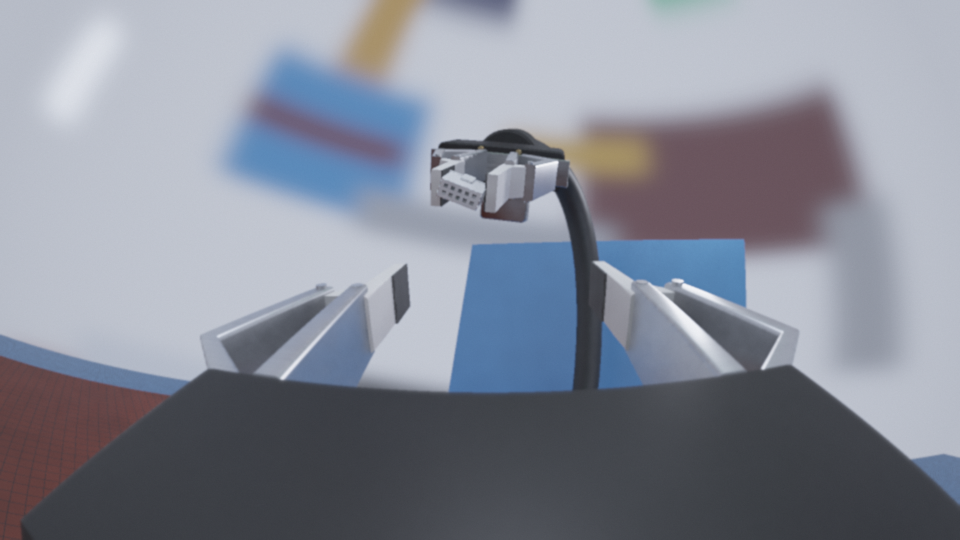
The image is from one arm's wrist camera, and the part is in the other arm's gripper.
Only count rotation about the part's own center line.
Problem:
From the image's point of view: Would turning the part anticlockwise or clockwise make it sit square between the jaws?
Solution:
Anticlockwise
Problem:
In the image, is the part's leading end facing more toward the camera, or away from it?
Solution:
Toward
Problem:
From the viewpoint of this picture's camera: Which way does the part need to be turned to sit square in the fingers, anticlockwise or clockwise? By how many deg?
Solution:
17° anticlockwise
